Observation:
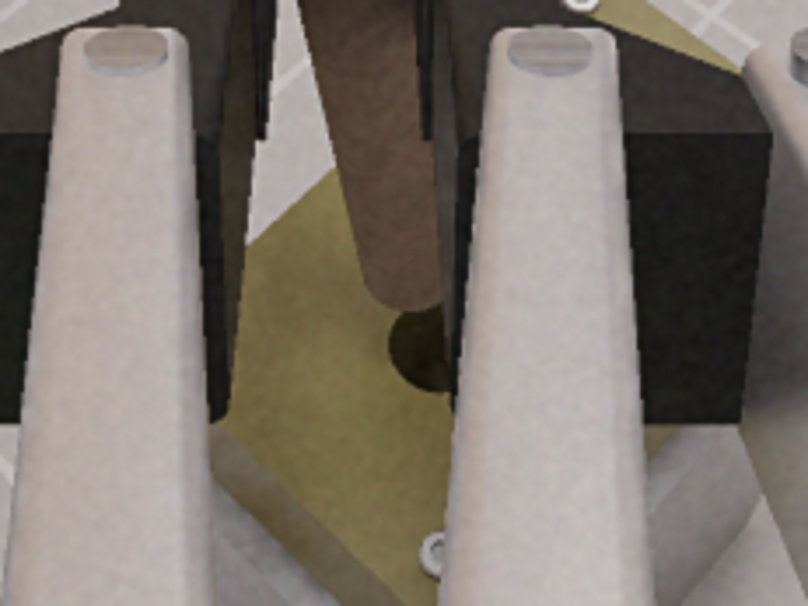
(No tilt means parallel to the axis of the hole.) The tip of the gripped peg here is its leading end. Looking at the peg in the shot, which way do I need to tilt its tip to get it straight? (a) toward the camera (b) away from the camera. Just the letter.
b

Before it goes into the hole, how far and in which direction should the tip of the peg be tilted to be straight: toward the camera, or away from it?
4° away from the camera

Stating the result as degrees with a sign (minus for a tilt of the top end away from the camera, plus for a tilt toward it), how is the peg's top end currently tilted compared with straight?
-4°

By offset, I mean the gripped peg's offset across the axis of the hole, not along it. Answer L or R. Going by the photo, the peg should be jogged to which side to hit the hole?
R

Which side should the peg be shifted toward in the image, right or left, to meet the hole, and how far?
Right, 3.1 mm

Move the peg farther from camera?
No

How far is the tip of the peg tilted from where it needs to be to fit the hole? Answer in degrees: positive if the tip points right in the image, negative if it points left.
+8°

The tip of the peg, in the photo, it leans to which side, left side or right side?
right
